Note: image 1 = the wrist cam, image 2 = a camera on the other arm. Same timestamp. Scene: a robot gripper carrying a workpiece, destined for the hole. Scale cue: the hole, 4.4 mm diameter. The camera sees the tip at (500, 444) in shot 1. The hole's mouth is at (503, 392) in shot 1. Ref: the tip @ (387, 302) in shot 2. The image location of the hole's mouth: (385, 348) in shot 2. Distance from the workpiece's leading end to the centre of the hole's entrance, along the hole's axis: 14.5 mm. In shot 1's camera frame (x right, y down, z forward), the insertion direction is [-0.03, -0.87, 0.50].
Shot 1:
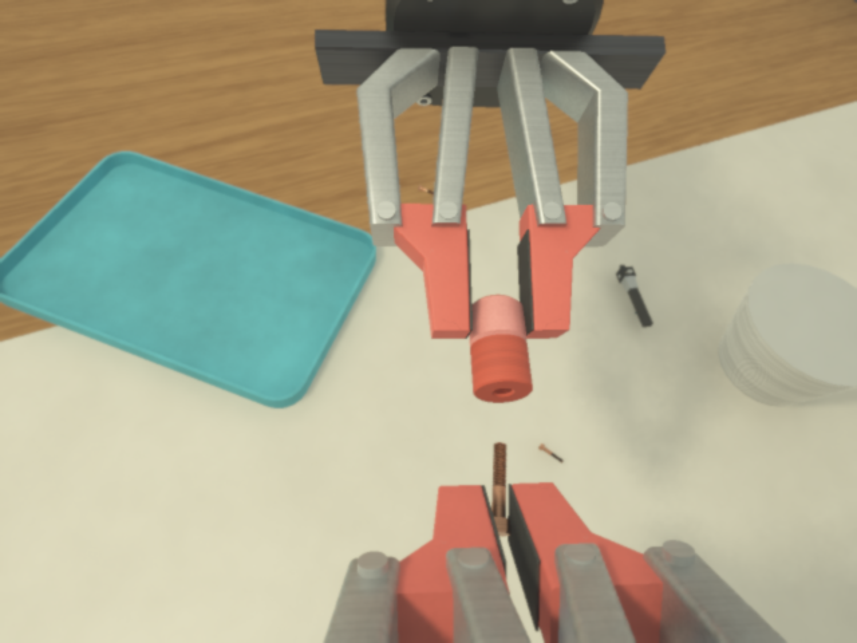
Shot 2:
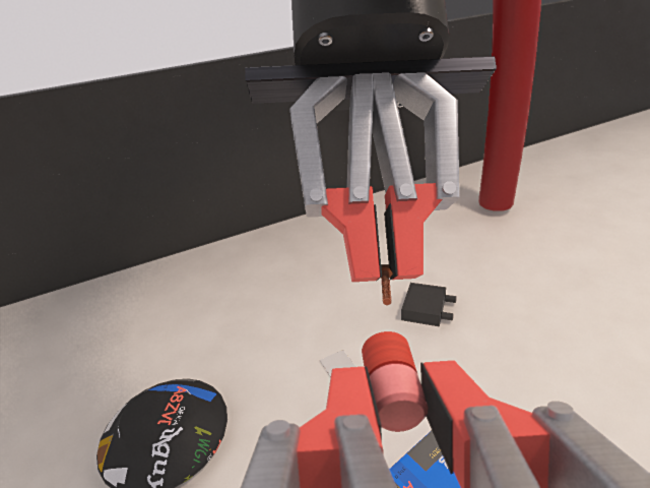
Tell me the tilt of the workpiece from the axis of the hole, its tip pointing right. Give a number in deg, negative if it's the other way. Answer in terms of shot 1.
6

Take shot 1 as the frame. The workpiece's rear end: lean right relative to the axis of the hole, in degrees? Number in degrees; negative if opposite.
-6

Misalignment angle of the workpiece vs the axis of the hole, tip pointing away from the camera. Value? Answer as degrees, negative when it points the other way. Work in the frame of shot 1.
3

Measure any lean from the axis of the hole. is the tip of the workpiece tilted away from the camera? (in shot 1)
yes

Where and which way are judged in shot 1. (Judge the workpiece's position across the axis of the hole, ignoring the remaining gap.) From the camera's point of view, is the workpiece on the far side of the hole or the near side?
The near side

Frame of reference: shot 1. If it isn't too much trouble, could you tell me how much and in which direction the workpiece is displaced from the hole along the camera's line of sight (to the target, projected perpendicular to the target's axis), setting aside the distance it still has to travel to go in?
7 mm toward the camera
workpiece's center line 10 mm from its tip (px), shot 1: (499, 491)
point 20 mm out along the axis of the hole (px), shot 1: (511, 477)
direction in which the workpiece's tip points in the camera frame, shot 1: [0.09, -0.84, 0.53]
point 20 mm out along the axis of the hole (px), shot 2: (375, 307)
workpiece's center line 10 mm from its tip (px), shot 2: (385, 283)
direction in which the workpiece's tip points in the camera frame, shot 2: [-0.08, 0.53, -0.85]
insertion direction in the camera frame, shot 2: [0.04, 0.49, -0.87]
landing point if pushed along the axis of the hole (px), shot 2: (395, 332)
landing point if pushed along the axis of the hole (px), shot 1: (494, 382)

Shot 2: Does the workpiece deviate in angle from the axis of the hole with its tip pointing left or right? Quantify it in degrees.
left, 7 degrees
